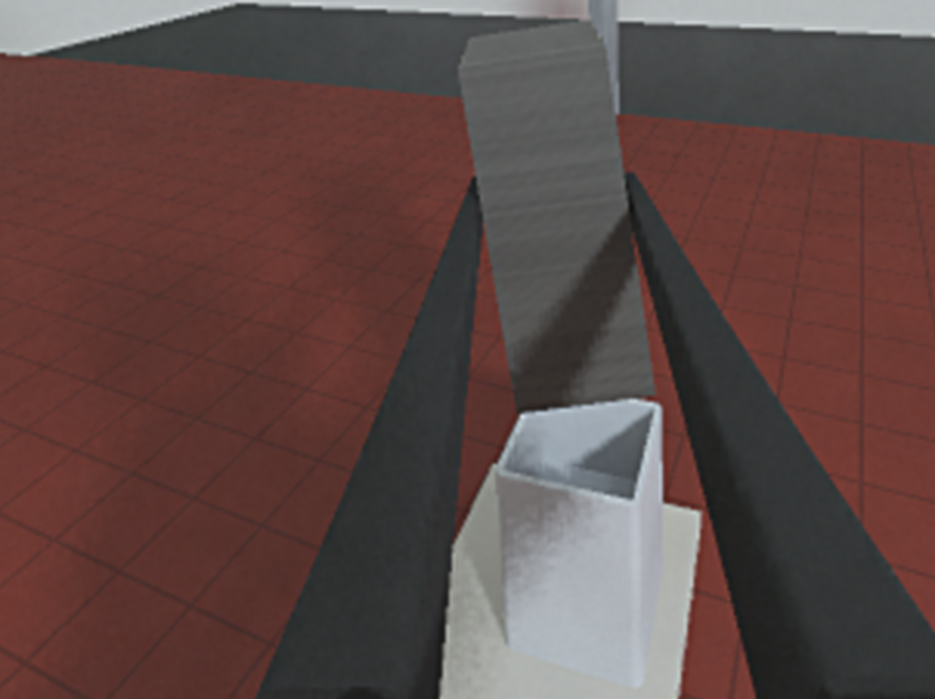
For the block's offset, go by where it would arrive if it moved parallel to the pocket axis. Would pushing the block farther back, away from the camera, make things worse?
No

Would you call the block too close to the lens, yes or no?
Yes

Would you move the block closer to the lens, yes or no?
No

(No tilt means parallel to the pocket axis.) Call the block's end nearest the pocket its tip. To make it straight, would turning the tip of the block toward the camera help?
No

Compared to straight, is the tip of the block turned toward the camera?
Yes

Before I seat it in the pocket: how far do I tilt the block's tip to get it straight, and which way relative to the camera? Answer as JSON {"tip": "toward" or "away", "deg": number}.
{"tip": "away", "deg": 2.0}

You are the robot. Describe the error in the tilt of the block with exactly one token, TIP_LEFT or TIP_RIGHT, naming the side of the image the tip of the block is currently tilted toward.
TIP_RIGHT

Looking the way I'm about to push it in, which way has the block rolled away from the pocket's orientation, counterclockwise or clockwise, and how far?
Counterclockwise, 18.6°.
